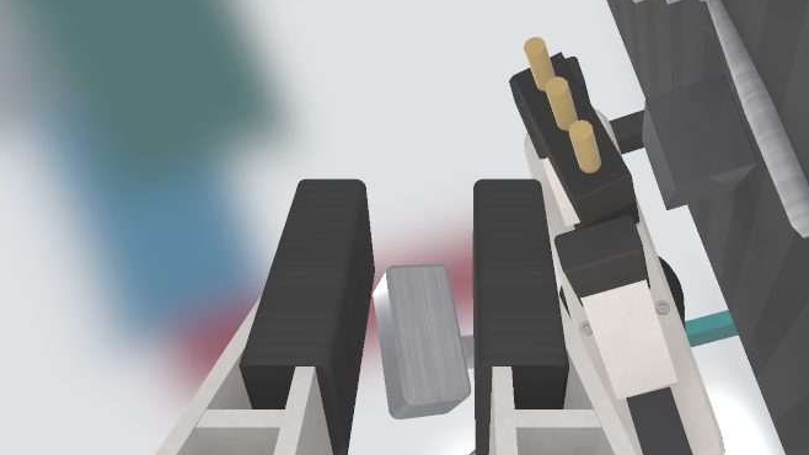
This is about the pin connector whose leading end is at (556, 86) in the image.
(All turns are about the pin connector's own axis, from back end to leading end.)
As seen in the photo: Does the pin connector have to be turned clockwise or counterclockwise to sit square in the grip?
Clockwise
